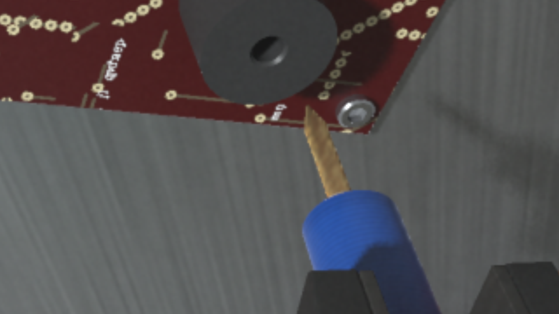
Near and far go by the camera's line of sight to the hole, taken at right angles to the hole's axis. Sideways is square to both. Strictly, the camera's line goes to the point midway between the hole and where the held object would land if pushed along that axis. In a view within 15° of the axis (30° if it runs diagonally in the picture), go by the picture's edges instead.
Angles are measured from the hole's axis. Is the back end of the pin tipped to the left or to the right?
left

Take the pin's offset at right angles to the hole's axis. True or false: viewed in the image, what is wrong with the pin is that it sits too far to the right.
True

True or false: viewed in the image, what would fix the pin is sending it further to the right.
False

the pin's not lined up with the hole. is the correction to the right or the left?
to the left

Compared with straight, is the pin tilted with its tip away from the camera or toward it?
It's tilted with its tip away from the camera.

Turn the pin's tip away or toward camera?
toward

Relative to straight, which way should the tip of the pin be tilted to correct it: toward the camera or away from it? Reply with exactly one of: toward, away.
toward
